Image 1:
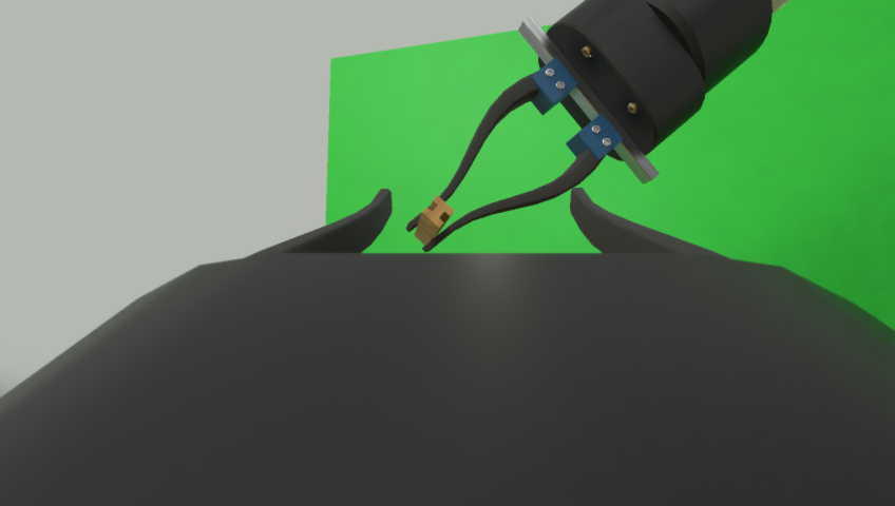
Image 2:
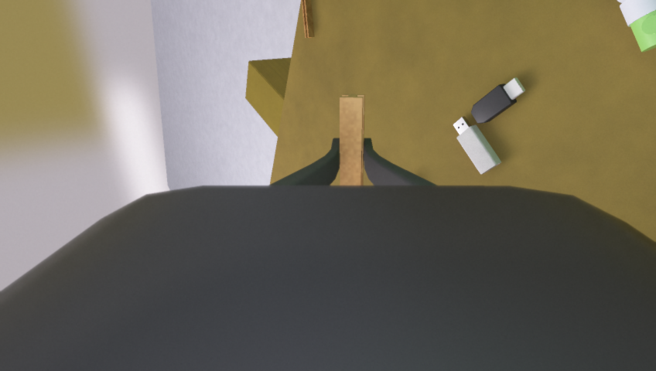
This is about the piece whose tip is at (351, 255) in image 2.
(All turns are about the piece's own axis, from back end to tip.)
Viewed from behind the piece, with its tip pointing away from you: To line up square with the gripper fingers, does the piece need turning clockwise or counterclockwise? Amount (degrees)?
Counterclockwise, 8°
